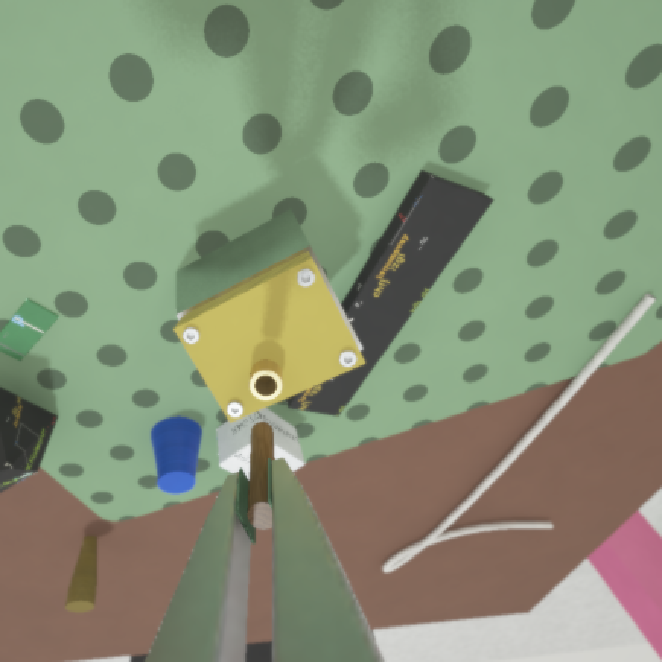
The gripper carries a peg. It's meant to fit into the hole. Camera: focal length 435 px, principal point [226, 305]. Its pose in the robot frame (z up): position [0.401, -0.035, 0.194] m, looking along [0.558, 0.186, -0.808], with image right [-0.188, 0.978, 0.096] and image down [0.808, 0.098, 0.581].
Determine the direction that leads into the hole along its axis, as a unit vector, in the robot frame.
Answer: [0.29, 0.24, -0.93]

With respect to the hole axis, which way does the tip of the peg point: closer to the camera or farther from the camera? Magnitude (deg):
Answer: Farther, 3°

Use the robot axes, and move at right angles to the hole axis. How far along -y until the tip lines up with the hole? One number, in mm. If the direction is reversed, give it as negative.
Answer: 0.2

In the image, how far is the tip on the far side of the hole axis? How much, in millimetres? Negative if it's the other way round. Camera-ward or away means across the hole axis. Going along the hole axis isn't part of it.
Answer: 7.5

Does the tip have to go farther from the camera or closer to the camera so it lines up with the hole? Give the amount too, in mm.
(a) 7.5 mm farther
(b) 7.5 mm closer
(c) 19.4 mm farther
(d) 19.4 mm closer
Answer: b

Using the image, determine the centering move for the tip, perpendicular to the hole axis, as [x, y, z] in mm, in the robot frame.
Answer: [-7.1, -0.2, -2.3]

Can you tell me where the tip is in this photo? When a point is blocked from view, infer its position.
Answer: [262, 431]

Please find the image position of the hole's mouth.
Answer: [265, 385]

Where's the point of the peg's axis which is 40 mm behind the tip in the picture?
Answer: [262, 509]

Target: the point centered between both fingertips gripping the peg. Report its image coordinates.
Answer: [262, 477]

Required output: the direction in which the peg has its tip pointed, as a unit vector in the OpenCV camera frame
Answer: [0.08, -0.22, 0.97]

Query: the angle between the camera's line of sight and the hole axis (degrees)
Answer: 27°

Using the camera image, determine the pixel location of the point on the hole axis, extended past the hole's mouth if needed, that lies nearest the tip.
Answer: [265, 413]

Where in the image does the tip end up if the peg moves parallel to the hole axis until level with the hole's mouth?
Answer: [263, 402]
